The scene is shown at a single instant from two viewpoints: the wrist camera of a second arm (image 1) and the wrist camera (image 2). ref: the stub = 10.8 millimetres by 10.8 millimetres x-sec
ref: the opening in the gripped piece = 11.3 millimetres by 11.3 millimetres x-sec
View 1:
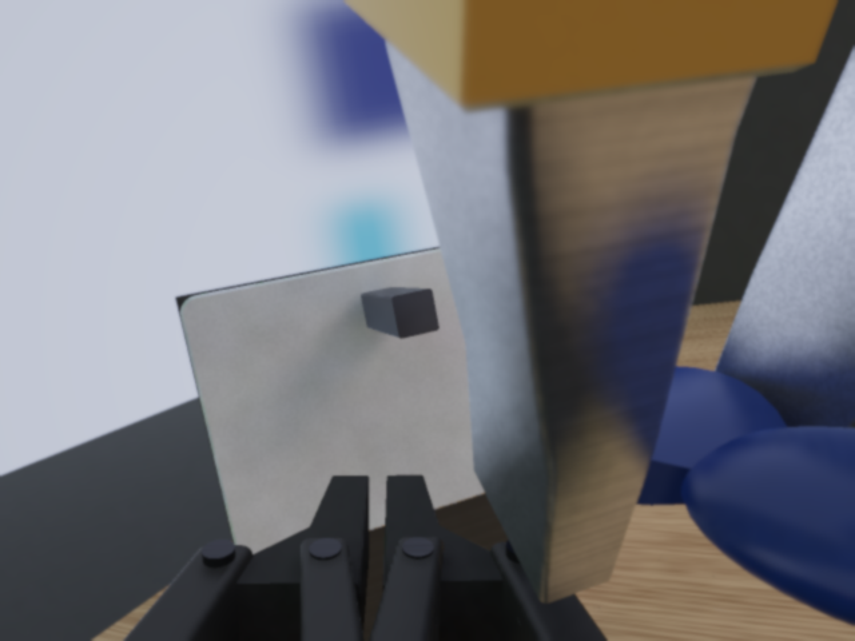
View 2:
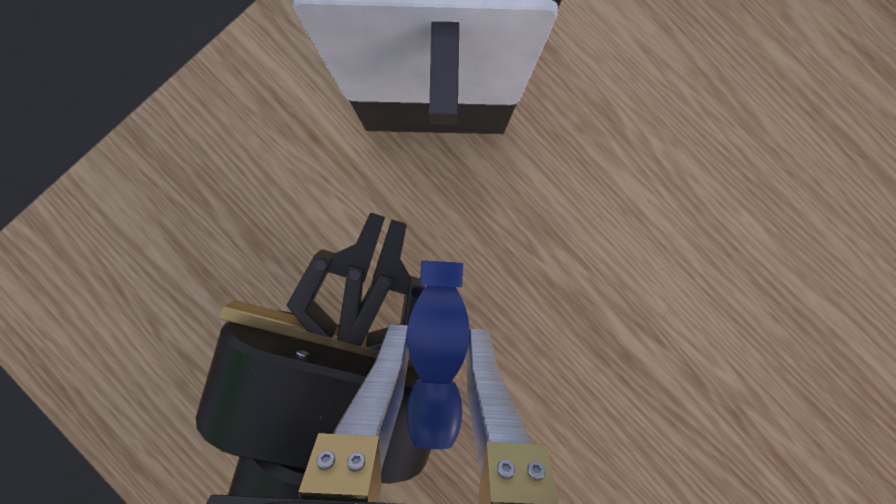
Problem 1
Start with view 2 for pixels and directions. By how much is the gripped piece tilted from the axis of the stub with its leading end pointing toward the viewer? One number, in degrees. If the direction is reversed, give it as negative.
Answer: -0.4
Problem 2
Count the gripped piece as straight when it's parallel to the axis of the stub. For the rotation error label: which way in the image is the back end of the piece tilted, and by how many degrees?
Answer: Left, 2.1°
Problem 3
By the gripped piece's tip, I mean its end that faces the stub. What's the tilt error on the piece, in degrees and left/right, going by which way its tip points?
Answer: 2.1° right
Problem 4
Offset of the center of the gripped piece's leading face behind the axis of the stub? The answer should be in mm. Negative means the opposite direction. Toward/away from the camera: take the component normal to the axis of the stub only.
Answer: 9.7
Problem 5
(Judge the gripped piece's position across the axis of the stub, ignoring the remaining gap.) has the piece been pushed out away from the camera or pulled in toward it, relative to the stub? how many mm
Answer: pushed out away from the camera, 9.7 mm
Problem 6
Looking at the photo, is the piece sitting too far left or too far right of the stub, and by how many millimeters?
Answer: Too far right, 0.9 mm
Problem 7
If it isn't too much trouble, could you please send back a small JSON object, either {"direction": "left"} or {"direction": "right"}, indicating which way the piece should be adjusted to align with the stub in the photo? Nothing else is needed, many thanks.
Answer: {"direction": "left"}
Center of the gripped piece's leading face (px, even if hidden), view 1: (529, 386)
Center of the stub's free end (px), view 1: (415, 313)
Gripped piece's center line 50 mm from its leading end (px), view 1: (769, 476)
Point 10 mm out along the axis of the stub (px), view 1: (428, 315)
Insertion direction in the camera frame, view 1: [-0.32, -0.06, 0.95]
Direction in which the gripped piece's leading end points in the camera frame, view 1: [-0.28, -0.06, 0.96]
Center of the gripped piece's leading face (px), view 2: (443, 262)
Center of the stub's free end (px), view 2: (443, 119)
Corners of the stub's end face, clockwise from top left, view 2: (429, 113), (457, 113), (457, 124), (430, 124)
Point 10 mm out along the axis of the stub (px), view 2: (443, 144)
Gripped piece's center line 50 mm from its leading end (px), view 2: (435, 387)
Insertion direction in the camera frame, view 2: [0.02, -1.00, 0.05]
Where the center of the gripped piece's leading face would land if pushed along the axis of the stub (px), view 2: (445, 128)
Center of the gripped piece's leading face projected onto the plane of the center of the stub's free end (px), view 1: (426, 350)
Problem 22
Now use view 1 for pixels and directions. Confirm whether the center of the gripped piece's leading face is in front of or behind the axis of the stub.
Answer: Behind
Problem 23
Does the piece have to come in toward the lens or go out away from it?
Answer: in
